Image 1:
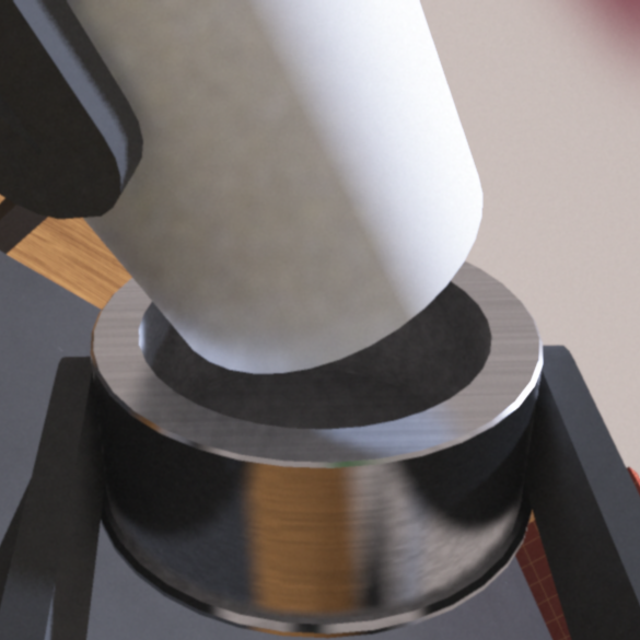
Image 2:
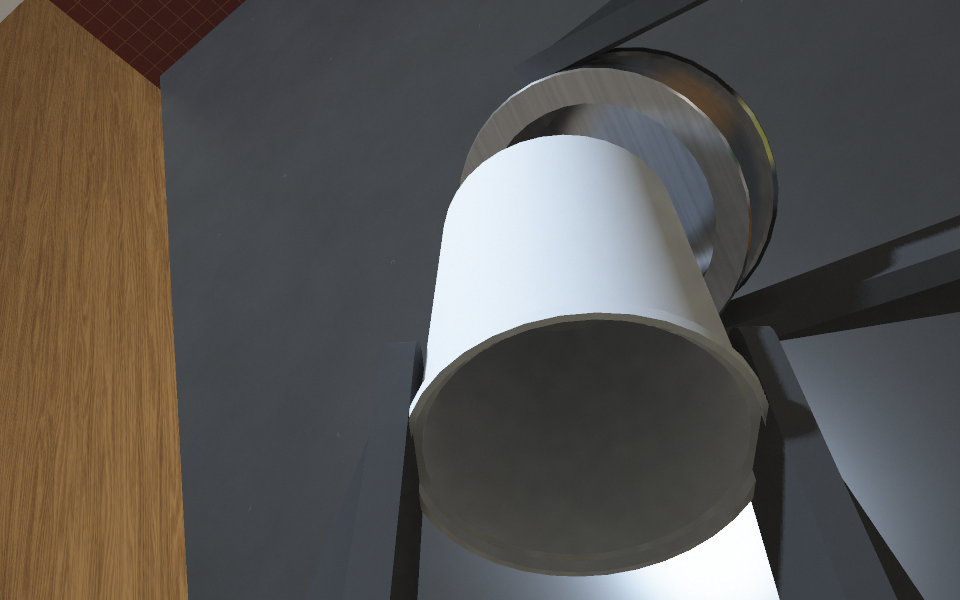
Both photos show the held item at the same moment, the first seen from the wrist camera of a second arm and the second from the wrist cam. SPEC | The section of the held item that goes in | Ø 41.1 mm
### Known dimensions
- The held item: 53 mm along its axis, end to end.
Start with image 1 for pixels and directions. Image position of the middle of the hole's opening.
[313, 324]

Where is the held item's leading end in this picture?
[318, 241]

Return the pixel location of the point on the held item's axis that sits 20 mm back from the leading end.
[248, 118]

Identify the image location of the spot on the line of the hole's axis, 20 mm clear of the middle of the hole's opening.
[315, 176]

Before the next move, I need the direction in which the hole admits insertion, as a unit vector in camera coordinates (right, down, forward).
[0.03, 0.86, 0.52]

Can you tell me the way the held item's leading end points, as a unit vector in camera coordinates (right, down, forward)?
[0.44, 0.63, 0.63]

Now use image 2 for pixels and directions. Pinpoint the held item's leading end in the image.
[559, 240]

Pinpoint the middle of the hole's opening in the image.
[595, 223]

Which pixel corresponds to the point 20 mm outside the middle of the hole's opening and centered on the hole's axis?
[559, 253]

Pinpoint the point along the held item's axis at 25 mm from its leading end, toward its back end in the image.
[570, 327]

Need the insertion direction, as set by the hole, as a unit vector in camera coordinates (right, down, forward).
[0.40, -0.32, 0.86]

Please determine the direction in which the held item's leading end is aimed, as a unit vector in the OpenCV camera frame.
[0.00, -0.59, 0.81]

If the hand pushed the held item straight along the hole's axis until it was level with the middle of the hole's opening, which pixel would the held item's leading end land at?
[576, 226]

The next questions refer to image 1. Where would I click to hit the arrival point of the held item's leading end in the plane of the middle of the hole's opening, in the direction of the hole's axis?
[317, 310]

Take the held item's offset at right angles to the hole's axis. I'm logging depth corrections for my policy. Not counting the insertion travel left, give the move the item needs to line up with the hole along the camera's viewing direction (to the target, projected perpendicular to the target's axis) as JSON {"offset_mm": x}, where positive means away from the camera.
{"offset_mm": -3.6}

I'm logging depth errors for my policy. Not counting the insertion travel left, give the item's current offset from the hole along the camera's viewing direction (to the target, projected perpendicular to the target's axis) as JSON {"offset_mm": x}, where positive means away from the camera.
{"offset_mm": 3.6}

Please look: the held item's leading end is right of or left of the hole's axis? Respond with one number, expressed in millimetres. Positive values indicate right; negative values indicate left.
0.5

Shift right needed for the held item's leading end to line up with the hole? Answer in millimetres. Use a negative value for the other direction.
-0.5

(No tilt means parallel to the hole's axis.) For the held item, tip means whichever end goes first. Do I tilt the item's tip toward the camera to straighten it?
Yes.

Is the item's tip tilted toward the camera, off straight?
No.
